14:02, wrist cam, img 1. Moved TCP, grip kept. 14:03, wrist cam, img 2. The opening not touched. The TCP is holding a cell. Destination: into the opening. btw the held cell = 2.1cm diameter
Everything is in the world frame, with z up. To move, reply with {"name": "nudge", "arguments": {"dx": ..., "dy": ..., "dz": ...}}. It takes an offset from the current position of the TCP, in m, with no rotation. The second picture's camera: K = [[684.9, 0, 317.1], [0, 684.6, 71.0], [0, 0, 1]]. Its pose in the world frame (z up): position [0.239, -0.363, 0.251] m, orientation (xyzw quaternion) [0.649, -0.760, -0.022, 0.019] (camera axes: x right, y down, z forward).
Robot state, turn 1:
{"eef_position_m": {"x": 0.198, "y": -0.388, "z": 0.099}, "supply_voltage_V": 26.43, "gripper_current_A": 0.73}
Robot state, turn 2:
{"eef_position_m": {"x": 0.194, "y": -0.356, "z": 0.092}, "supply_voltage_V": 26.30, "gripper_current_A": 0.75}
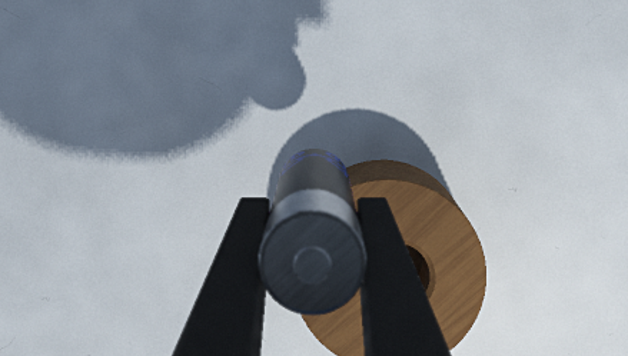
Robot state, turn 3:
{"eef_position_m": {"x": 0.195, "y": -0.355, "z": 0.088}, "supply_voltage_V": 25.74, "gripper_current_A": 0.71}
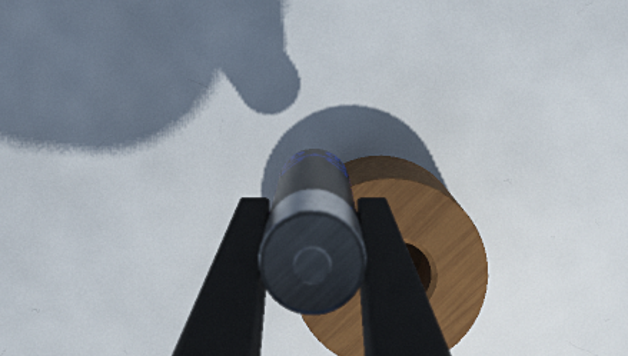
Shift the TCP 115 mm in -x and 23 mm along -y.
{"name": "nudge", "arguments": {"dx": -0.115, "dy": -0.023, "dz": 0.000}}

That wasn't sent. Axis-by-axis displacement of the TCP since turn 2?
{"x": 0.001, "y": 0.001, "z": -0.004}

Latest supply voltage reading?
25.74 V
